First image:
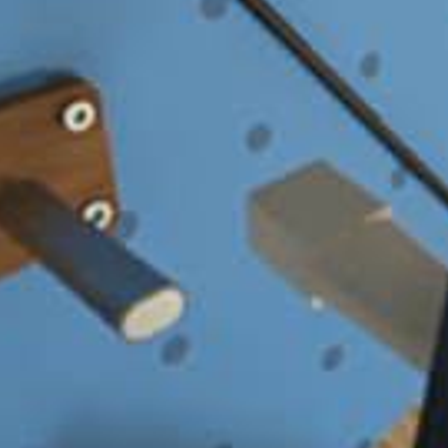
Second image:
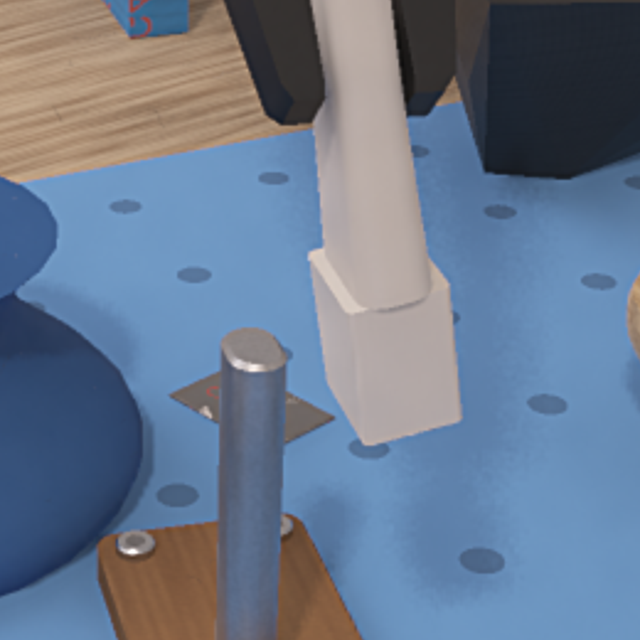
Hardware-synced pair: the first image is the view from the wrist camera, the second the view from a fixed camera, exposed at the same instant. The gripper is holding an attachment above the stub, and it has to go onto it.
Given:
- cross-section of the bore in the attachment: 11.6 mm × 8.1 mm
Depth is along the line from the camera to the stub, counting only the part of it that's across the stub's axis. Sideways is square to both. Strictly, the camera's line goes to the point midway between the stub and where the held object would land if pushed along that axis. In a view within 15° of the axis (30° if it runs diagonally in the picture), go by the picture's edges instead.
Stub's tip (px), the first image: (154, 314)
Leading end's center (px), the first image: (284, 202)
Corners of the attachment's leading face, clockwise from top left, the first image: (244, 192), (321, 155), (321, 212), (246, 251)
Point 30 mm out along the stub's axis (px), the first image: (268, 408)
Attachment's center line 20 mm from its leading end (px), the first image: (365, 265)
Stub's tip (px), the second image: (253, 345)
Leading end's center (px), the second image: (393, 401)
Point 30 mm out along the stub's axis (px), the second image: (260, 113)
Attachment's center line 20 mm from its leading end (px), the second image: (374, 245)
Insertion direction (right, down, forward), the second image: [0.02, 0.85, 0.53]
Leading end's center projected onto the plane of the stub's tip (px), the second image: (391, 429)
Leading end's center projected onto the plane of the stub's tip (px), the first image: (271, 195)

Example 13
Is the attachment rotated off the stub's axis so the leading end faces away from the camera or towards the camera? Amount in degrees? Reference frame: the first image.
8 degrees towards

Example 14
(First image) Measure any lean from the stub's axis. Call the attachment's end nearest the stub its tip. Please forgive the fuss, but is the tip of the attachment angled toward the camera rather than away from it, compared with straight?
Yes

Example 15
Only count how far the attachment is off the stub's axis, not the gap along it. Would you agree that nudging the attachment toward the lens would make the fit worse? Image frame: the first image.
No

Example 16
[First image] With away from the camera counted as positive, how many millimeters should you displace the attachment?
-5.6 mm

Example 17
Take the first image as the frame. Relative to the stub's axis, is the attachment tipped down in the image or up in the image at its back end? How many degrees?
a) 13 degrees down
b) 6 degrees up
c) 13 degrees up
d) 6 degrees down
d

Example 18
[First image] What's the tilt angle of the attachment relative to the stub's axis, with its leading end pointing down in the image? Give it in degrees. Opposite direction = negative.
-6
